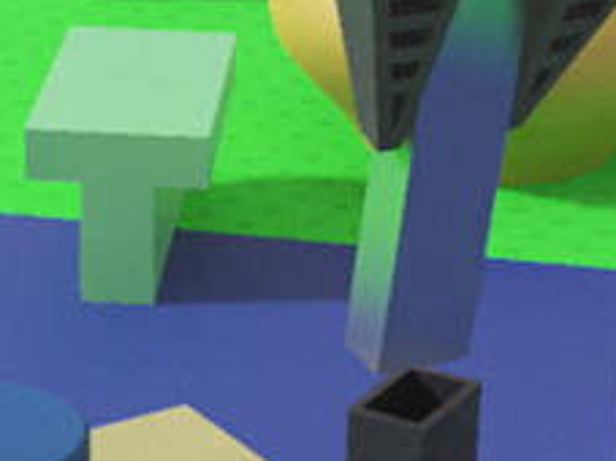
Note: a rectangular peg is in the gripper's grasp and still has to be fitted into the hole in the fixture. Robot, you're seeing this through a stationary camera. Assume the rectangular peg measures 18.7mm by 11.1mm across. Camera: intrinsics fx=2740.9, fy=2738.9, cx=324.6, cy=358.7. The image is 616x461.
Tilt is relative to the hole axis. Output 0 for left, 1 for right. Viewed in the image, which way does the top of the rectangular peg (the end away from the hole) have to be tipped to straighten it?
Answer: 0

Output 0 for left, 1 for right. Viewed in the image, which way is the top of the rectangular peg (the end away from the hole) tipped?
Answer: 1

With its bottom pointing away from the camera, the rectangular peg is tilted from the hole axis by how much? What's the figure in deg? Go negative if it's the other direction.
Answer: 5

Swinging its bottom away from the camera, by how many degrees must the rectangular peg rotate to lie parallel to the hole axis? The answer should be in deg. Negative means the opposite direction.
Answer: -5

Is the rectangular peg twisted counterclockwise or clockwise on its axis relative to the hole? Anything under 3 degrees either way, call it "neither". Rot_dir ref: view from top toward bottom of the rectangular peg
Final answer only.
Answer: clockwise

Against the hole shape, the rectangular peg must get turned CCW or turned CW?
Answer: CCW

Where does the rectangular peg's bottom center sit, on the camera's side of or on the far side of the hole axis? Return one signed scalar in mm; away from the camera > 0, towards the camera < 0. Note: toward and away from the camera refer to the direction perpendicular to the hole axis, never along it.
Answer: -0.1
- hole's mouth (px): (415, 395)
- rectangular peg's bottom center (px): (406, 350)
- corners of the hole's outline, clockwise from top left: (360, 408), (411, 368), (468, 383), (419, 423)
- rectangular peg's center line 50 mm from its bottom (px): (447, 89)
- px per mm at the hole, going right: 5.7
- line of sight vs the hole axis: 64 degrees
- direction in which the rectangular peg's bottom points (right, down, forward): [-0.12, 0.86, 0.50]
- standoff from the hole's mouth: 8.6 mm
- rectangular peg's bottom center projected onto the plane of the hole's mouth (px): (404, 395)
